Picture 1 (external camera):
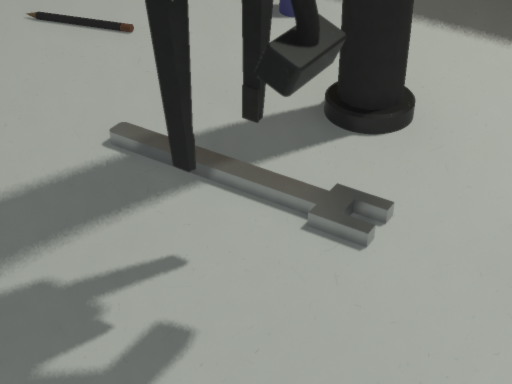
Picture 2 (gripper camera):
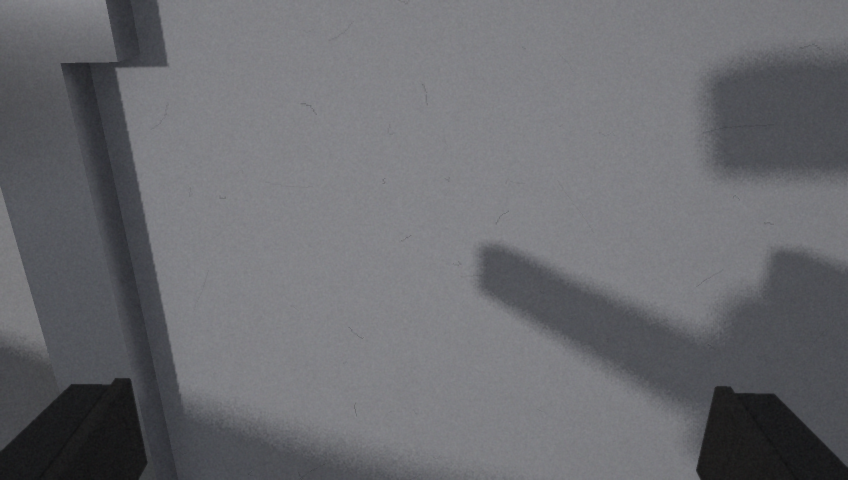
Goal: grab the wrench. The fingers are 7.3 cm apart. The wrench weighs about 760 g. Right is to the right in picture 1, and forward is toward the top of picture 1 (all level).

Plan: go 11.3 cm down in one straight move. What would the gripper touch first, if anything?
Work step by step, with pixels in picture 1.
Path of the gripper's tip: (220, 142) to (223, 268)
Height above the table: 10.5 cm to -0.8 cm
After 10.6 cm, a finger hits the table at (200, 291).
Answer: The table
